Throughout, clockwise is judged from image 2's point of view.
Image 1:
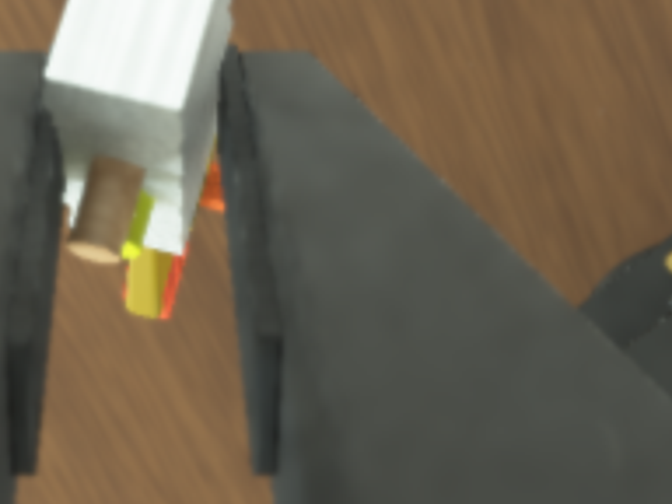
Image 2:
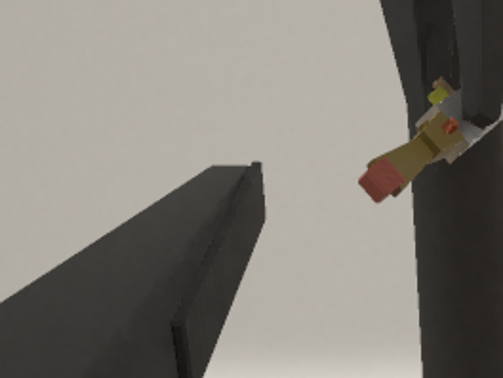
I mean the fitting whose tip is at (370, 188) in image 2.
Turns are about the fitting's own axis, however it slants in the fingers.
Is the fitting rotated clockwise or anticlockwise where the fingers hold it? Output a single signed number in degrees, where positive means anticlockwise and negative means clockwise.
15
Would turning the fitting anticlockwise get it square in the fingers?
no
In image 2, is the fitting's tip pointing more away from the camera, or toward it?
toward
